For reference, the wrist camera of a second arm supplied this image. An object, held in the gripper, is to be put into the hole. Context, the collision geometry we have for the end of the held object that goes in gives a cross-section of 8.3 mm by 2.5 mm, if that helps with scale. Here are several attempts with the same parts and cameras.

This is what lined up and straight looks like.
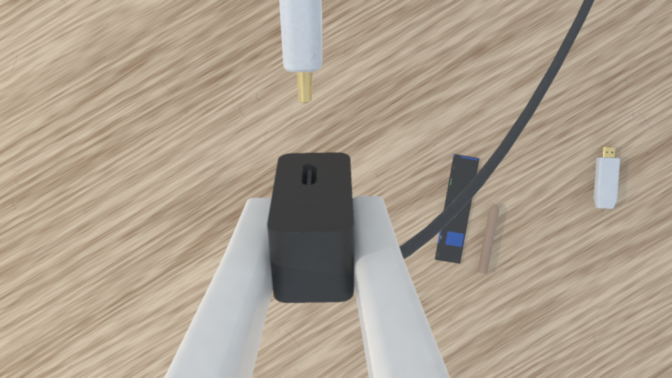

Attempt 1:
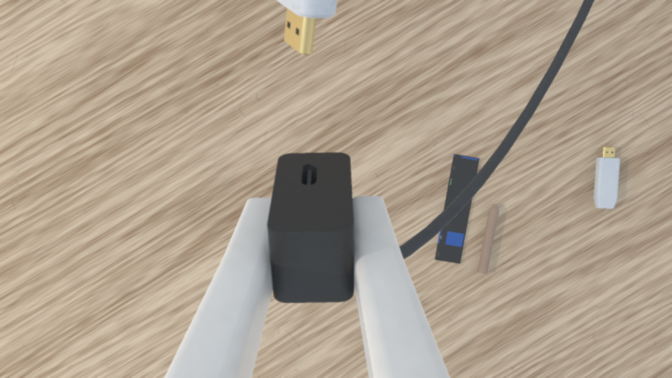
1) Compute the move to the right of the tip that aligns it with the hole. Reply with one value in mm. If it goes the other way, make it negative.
+1.0
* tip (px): (297, 47)
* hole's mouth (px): (309, 174)
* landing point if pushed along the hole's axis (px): (305, 191)

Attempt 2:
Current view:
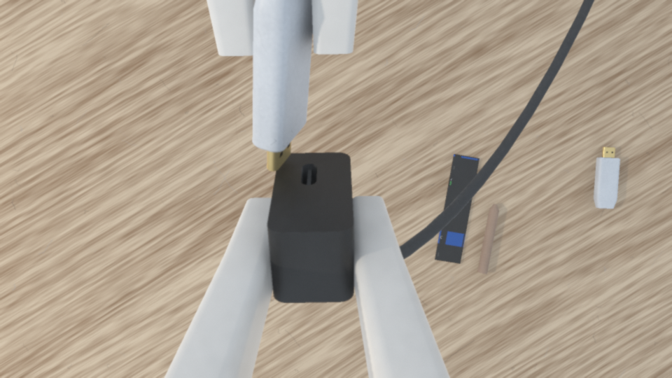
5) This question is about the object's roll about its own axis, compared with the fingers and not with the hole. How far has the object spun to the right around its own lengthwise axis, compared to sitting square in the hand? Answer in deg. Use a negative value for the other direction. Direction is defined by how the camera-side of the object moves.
-22
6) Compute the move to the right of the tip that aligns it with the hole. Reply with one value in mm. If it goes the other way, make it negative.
+6.1
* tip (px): (278, 161)
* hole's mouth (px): (309, 174)
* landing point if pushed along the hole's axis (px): (279, 165)

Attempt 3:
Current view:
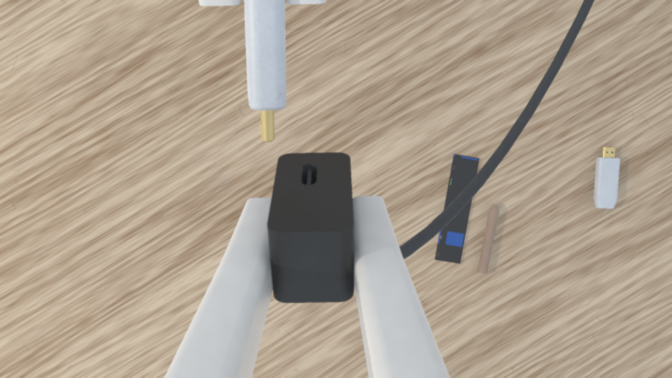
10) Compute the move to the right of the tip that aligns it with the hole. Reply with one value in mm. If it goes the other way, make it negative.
+7.8
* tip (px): (267, 135)
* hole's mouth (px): (309, 174)
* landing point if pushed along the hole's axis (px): (270, 176)

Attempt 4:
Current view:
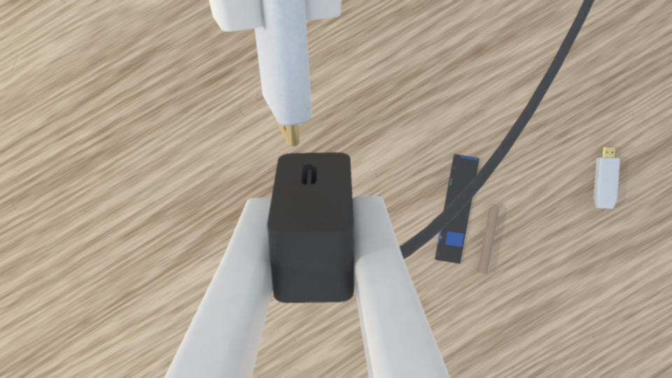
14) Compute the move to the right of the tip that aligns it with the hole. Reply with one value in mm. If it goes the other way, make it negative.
+3.6
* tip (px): (289, 135)
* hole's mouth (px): (309, 174)
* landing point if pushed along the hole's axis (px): (291, 165)

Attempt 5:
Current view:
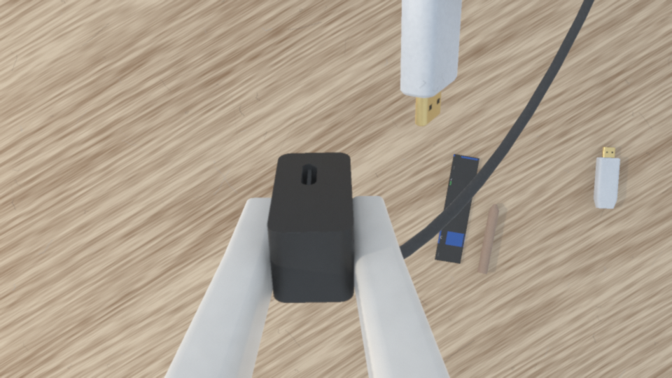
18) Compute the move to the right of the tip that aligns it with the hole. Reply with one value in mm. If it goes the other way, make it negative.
-23.7
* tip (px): (427, 119)
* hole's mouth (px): (309, 174)
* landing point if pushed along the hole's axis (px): (424, 168)

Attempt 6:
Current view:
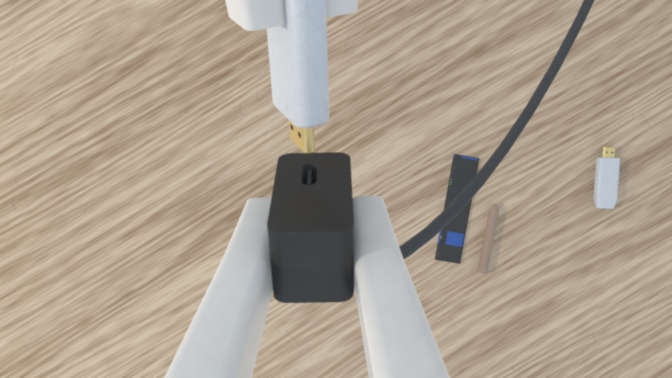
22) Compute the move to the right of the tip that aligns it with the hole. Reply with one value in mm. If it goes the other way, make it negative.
+1.1
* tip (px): (302, 144)
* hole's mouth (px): (309, 174)
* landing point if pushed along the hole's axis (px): (304, 177)

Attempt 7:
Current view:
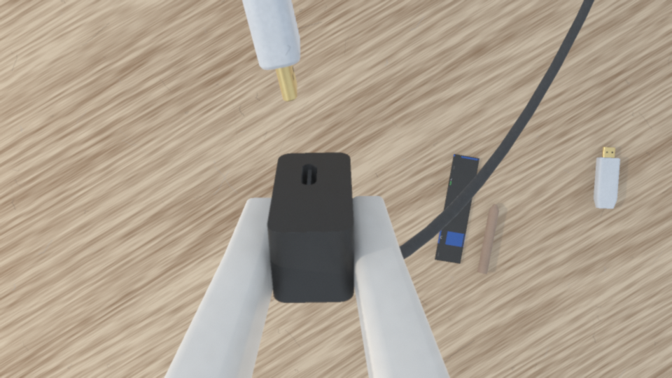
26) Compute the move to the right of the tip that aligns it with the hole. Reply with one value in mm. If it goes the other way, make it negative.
+2.7
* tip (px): (290, 92)
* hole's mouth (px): (309, 174)
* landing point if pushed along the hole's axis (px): (296, 194)
